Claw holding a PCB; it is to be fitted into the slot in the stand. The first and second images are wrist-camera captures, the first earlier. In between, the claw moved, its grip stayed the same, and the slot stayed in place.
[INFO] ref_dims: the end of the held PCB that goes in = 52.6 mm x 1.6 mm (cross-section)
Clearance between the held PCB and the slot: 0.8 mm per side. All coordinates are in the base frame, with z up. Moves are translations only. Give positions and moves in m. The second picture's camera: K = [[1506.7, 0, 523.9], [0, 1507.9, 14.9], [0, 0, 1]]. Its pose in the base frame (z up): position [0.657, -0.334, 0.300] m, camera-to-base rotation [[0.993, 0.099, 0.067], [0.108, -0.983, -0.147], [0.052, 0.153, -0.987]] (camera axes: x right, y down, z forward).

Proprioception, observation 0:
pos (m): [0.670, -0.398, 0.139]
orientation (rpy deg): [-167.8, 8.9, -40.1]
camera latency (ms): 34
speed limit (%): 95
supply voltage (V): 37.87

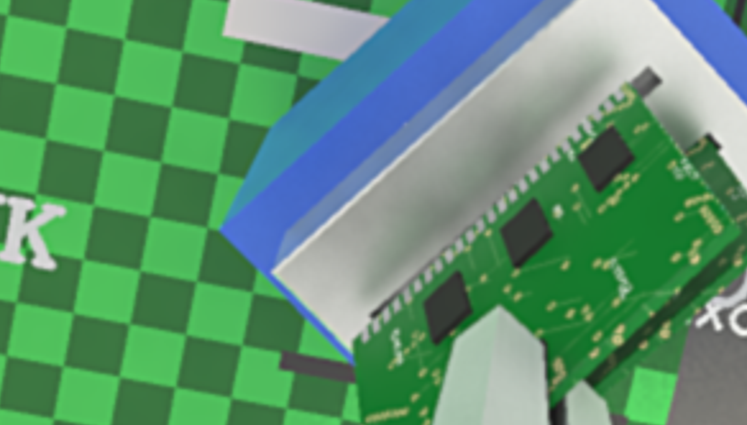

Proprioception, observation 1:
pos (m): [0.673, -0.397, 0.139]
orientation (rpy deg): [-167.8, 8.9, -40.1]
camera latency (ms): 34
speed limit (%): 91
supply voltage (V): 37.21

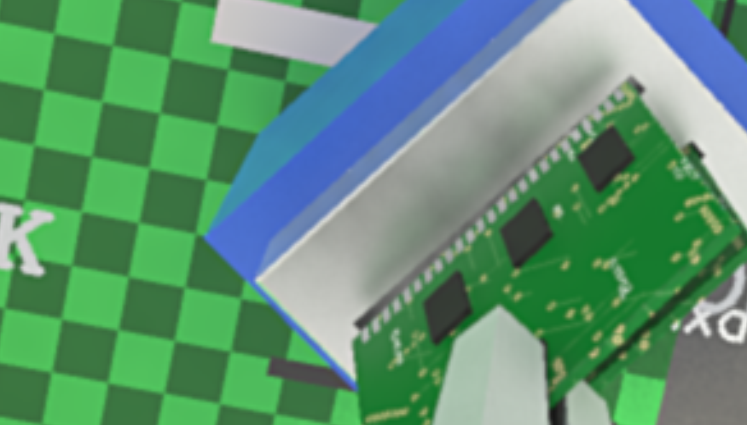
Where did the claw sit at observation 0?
[0.670, -0.398, 0.139]

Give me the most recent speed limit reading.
91%

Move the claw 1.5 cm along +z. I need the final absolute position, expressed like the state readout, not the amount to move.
[0.673, -0.397, 0.154]

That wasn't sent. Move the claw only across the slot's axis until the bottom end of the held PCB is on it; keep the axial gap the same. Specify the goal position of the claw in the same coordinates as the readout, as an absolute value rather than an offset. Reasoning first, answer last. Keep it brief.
Now at [0.673, -0.397, 0.139]
Move by [0.001, -0.001, 0.000]
x: 0.673 + 0.001 = 0.674
y: -0.397 - 0.001 = -0.398
z: 0.139 + 0.000 = 0.139
Final answer: [0.674, -0.398, 0.139]
